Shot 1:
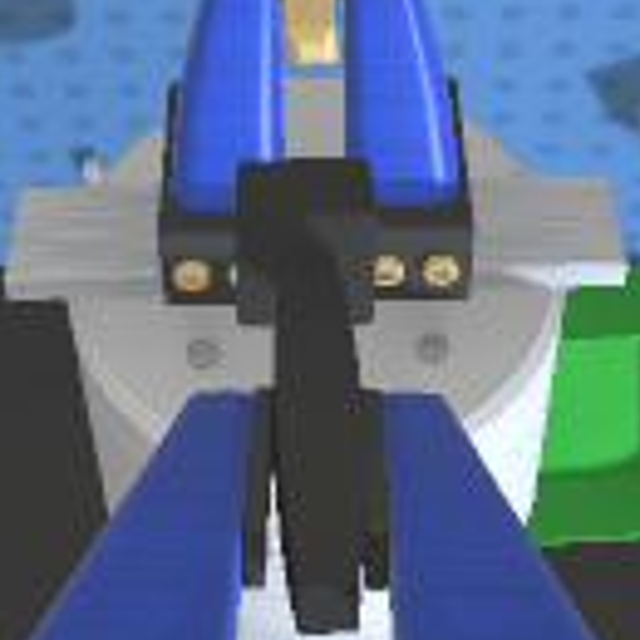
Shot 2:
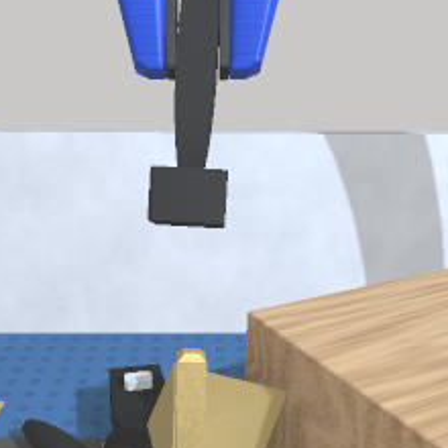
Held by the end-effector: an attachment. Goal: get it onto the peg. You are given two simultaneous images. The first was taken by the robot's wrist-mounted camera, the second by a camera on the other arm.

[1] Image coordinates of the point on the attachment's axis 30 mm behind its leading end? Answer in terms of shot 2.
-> (197, 55)
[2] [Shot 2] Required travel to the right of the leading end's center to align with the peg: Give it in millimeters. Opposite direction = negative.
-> 1.2
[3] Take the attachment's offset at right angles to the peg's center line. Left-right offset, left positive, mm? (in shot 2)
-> 1.2 mm
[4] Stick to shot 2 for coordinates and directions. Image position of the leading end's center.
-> (187, 225)
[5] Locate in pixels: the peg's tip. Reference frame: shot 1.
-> (311, 52)
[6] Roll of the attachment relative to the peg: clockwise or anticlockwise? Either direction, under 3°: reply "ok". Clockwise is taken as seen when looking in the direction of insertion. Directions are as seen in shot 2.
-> clockwise
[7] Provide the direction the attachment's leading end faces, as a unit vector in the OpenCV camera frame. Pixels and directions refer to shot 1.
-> [-0.06, -0.43, 0.90]
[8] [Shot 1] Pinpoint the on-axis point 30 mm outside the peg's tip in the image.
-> (315, 263)
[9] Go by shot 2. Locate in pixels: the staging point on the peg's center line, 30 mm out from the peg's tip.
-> (195, 191)
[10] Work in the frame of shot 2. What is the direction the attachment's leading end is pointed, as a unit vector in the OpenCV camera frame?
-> [-0.06, 1.00, 0.04]
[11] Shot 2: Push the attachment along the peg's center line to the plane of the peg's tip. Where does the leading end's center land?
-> (185, 349)
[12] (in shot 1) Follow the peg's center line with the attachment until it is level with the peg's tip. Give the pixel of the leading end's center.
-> (301, 50)
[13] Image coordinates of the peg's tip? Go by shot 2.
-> (191, 350)
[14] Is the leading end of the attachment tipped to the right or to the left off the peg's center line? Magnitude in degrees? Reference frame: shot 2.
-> left, 2°
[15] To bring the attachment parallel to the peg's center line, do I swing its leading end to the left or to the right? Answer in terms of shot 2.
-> right
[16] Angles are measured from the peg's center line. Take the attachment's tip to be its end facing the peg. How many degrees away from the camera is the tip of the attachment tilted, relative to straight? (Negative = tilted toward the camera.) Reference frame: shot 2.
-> -13°
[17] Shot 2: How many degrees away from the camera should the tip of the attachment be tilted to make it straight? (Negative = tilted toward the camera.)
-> 13°
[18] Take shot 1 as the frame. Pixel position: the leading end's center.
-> (302, 212)
